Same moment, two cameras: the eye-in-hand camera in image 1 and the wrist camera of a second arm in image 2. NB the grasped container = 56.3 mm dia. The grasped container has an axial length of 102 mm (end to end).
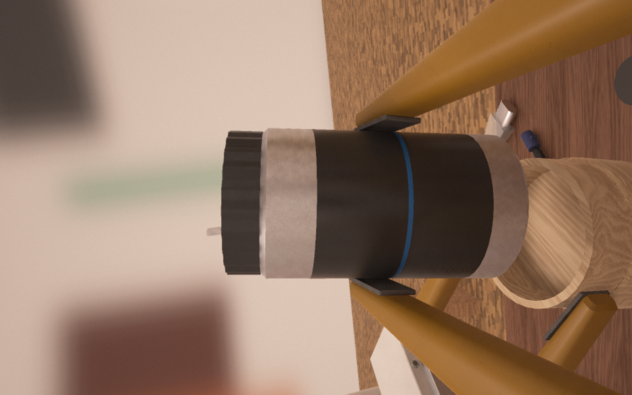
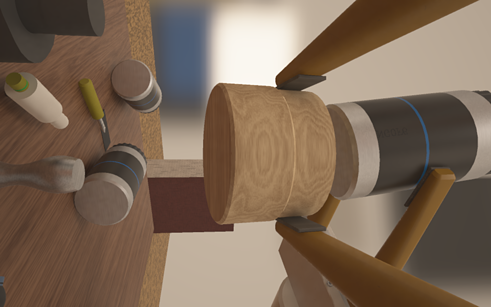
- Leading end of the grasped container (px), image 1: (489, 206)
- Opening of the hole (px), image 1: (526, 232)
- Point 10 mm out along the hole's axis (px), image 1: (507, 231)
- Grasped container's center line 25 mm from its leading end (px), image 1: (429, 205)
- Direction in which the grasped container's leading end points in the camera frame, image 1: [1.00, 0.02, 0.10]
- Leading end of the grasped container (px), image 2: (330, 152)
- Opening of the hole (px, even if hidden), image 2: (301, 153)
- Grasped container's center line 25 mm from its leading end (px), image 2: (369, 147)
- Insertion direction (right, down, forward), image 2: [-0.96, 0.00, -0.30]
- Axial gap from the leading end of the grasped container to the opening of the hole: 25 mm
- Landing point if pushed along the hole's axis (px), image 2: (291, 152)
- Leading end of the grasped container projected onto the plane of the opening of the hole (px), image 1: (541, 208)
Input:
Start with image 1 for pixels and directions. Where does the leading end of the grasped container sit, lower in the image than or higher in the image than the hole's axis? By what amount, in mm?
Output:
10 mm higher
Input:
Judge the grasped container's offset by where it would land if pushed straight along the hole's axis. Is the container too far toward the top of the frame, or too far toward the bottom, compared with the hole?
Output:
Too far toward the top
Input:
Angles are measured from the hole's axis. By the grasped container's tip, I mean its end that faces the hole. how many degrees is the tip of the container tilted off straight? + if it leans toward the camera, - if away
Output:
+10°
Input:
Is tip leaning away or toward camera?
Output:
toward
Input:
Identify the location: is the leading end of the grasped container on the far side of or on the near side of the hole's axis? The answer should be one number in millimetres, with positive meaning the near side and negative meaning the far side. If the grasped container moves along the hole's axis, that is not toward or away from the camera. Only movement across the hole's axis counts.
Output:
8
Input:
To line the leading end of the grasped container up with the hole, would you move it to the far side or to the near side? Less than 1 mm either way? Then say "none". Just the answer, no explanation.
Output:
Far side
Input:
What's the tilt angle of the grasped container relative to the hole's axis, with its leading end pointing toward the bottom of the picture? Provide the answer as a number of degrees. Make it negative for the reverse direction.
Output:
-1
